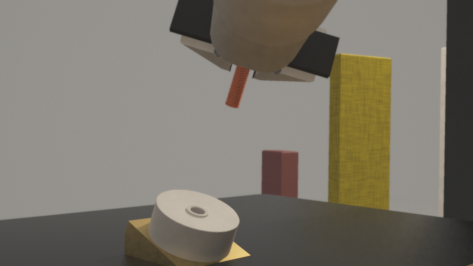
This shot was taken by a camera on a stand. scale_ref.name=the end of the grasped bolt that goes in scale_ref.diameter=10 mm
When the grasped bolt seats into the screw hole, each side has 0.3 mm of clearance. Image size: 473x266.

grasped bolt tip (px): (231, 105)
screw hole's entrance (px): (197, 210)
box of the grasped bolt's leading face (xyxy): [225, 102, 238, 108]
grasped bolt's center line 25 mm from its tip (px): (242, 70)
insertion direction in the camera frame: [-0.28, 0.92, 0.27]
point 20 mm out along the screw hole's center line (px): (205, 185)
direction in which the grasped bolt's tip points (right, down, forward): [-0.28, 0.91, 0.30]
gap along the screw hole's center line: 81.5 mm
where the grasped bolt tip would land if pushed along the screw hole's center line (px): (200, 211)
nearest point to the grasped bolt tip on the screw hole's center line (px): (229, 104)
